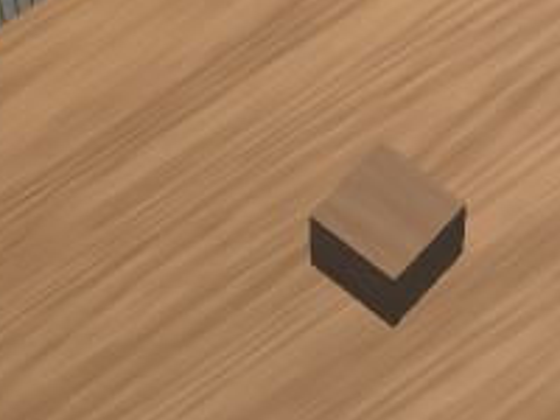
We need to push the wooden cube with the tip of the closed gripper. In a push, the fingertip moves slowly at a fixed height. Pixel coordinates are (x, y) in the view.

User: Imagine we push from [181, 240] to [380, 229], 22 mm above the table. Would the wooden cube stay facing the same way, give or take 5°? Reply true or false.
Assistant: true
